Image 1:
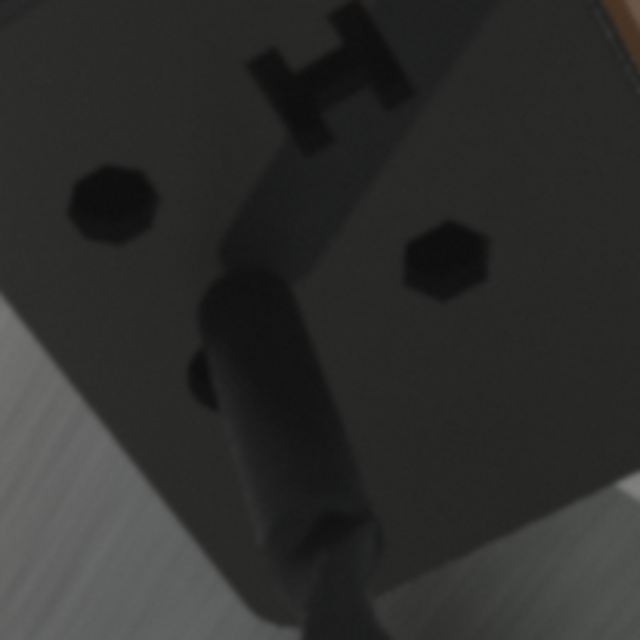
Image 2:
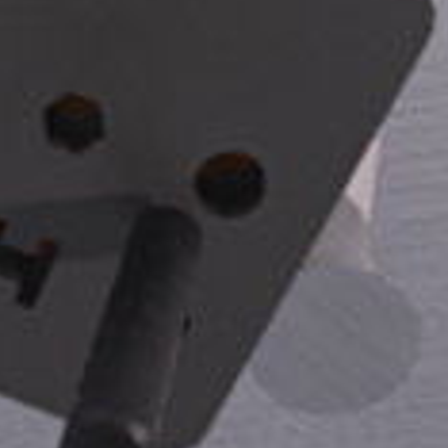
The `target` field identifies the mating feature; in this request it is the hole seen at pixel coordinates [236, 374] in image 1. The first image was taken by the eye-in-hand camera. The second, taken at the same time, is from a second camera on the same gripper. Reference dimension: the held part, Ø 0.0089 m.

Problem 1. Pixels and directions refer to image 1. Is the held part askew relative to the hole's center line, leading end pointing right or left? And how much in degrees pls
4° left
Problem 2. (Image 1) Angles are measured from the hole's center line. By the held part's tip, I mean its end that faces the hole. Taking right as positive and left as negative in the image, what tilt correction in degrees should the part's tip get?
4°
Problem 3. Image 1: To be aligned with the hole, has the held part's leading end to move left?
Yes
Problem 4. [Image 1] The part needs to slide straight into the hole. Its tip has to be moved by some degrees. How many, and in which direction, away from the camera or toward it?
10 degrees, toward the camera.
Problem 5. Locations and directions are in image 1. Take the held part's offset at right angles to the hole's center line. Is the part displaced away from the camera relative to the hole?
No
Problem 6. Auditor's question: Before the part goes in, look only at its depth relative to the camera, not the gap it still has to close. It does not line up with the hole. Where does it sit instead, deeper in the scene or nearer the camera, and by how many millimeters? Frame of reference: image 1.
Nearer the camera, 9.2 mm
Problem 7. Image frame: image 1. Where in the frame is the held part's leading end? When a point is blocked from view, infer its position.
(245, 310)
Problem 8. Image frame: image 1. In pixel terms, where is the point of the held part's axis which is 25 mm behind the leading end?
(286, 433)
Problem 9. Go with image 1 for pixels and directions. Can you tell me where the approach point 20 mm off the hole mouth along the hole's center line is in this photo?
(254, 508)
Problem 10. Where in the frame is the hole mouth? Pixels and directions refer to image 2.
(229, 185)
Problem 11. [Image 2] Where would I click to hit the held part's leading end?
(167, 233)
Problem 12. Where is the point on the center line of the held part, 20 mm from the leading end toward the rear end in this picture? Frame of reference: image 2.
(144, 315)
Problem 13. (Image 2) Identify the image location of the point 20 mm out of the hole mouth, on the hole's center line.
(246, 250)
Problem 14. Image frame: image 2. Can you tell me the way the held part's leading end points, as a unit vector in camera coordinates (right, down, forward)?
[0.31, -0.45, 0.84]
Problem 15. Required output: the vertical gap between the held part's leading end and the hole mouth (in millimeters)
3.7
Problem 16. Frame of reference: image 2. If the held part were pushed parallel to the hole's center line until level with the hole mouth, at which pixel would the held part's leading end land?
(166, 222)
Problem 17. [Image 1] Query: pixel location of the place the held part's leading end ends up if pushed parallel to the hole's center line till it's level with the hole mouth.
(242, 287)
